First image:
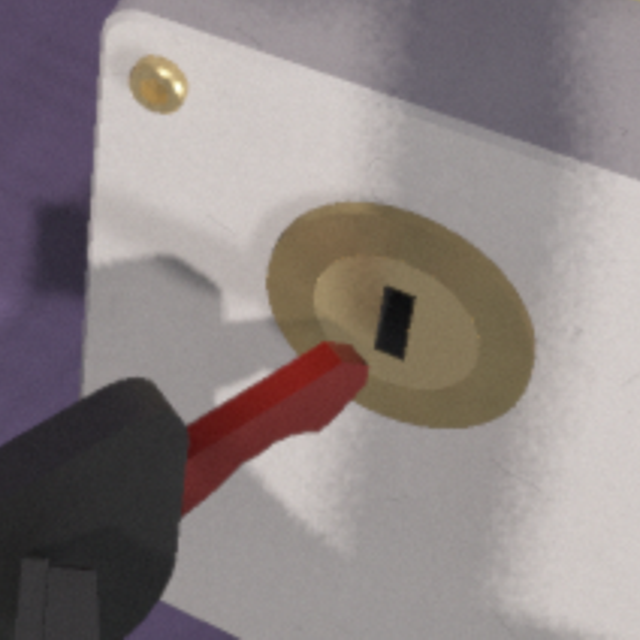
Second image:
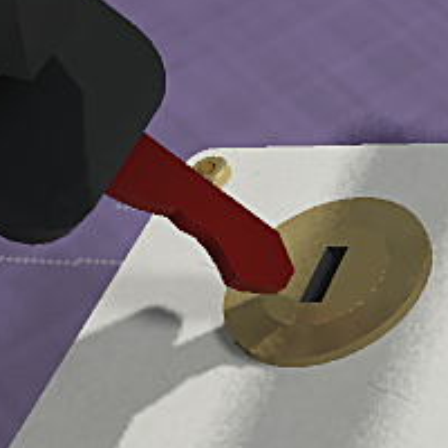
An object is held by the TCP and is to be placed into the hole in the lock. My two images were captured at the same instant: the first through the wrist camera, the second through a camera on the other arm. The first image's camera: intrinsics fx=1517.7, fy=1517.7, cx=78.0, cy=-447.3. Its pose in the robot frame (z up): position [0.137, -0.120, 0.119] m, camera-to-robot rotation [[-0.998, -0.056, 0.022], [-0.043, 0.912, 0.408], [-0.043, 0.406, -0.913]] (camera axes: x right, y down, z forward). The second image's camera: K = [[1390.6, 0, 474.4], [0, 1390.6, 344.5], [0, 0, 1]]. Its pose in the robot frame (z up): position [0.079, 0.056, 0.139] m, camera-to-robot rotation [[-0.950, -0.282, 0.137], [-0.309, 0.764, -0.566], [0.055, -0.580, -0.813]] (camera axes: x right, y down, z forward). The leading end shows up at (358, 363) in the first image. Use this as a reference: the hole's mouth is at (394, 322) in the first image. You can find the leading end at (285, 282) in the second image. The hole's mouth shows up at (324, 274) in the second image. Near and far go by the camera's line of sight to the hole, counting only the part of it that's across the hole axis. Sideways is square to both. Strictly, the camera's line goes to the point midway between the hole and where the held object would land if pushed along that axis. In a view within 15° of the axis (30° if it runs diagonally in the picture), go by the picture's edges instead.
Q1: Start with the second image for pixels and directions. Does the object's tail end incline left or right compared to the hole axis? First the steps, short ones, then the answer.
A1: Leading end at (285, 282)
20 mm back along its center line: (102, 149)
If it were straight, that would be at (186, 118)
The difference has a component of 92.7 px left
At about 11.94 px/mm, that's 92.7 / 11.94 = 7.8 mm
Its tail end leans asin(7.8 / 20) = 23° that way, so its leading end points right
=> Left

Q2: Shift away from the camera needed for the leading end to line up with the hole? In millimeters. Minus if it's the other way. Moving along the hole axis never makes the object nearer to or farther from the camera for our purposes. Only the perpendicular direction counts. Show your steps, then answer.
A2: The second image: leading end at (285, 282), hole at (324, 274)
The first image: leading end at (358, 363), hole at (394, 322)
Let g be the gap along the axis, d the offset away from the second image's camera, and s the offset to the right in the second image
s ≈ -3.5 mm
In the second image it looks 1.1 mm out along the axis: 0.78 g + 0.63 d + 0.01 s = 1.1
In the first image it looks 3.8 mm out along the axis: 0.76 g - 0.43 d - 0.49 s = 3.8
Solving: g = 2.2 mm, d = -0.9 mm
=> 0.9

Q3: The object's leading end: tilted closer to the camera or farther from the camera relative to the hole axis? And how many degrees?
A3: Closer, 23 deg

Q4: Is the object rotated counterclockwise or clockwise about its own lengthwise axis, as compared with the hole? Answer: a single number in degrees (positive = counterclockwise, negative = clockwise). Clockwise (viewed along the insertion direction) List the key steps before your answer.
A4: Across its leading end, its midline runs from (280, 291) to (289, 274)
Matched to the hole, that would run from (280, 291) to (289, 274)
So it's rolled about 0°
=> 0
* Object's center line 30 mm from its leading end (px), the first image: (25, 574)
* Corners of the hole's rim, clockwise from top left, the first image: (384, 283), (416, 295), (404, 361), (373, 348)
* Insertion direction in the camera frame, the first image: [0.42, -0.35, 0.84]
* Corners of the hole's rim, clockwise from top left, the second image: (327, 246), (349, 247), (321, 303), (298, 302)
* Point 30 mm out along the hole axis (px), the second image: (178, 15)
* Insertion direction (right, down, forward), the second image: [0.31, 0.64, 0.70]
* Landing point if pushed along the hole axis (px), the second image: (294, 298)
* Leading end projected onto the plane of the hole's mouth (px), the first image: (365, 341)

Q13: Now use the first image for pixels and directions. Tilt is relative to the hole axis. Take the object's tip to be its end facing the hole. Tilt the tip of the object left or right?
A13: Left

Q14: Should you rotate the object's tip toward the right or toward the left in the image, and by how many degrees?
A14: Toward the left, 32°
